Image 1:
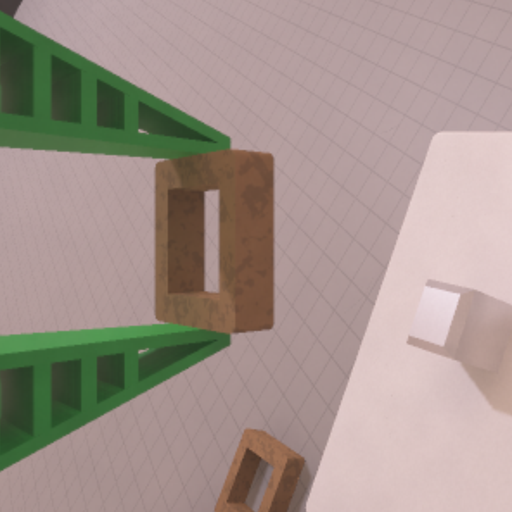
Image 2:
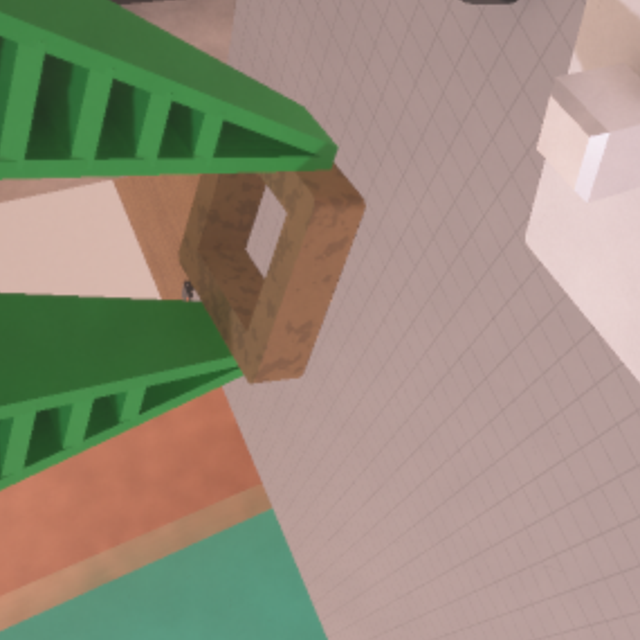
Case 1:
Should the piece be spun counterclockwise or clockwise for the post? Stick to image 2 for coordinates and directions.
Clockwise
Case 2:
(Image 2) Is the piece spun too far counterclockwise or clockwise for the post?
Counterclockwise
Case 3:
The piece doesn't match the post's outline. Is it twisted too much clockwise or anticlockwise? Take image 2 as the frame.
anticlockwise
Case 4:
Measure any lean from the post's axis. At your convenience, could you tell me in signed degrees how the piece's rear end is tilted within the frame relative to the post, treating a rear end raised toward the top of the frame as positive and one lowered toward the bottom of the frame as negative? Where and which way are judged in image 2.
+15°
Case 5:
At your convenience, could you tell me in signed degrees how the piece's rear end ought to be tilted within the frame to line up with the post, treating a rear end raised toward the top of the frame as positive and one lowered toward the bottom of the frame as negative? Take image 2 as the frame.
-15°
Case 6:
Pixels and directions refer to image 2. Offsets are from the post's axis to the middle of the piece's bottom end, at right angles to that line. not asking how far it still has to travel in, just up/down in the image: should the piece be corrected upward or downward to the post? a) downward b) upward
b
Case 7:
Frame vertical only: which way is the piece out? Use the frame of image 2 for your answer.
Toward the bottom
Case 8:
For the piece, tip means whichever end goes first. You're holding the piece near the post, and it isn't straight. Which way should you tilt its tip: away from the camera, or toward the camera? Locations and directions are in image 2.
toward
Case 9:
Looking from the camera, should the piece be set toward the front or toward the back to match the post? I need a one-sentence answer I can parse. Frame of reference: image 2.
It should be set toward the back.
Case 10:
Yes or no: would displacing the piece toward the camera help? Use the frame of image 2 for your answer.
No
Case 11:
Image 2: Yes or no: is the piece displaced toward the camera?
Yes
